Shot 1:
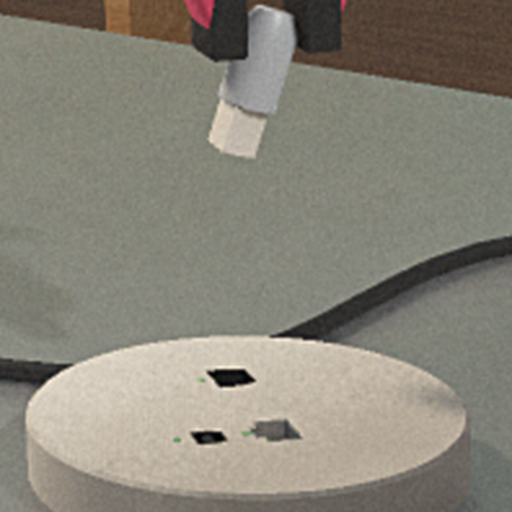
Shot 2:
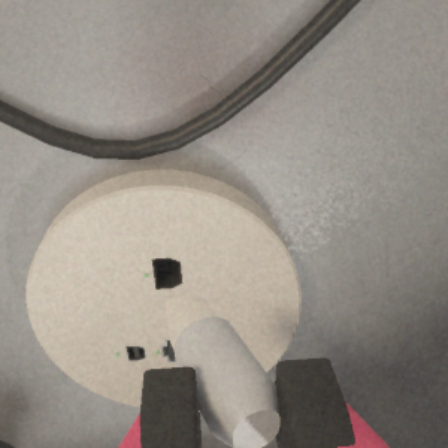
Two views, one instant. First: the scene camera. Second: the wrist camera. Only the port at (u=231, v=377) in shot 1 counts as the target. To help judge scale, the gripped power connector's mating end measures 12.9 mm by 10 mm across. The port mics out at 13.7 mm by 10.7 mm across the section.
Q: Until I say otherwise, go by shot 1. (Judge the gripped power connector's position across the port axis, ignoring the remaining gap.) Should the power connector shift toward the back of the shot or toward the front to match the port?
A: Toward the front

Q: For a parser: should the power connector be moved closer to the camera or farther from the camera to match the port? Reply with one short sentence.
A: It should be moved closer to the camera.

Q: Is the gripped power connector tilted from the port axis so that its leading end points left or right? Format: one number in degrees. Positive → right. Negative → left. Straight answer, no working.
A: -18

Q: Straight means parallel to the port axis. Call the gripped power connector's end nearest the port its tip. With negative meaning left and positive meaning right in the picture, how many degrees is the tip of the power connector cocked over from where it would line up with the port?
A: -18°

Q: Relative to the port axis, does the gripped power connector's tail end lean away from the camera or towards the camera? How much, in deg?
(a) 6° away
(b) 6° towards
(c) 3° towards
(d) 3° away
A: a

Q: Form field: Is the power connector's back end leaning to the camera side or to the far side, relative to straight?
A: The back end leans 6° to the far side.

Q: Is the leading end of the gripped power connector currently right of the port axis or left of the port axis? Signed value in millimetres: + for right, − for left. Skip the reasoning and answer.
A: 2

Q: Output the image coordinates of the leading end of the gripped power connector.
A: [231, 150]

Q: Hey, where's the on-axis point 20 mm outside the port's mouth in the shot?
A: [230, 306]

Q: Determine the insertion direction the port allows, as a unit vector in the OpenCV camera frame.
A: [0.07, 0.97, 0.21]

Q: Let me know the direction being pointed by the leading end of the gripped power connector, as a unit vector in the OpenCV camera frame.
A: [-0.26, 0.95, 0.17]

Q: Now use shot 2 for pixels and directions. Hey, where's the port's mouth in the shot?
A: [167, 273]

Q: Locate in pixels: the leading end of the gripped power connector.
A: [185, 316]

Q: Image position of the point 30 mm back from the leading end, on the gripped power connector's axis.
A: [234, 396]

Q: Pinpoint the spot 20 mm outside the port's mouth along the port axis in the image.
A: [166, 304]

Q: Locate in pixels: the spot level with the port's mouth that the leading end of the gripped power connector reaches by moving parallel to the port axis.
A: [184, 218]

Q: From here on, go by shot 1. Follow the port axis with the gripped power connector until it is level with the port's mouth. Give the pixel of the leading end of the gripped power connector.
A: [236, 347]

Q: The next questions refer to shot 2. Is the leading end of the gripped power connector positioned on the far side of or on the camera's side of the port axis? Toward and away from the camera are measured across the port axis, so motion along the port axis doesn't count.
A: camera's side

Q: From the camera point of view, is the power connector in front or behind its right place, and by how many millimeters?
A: In front, 22 mm
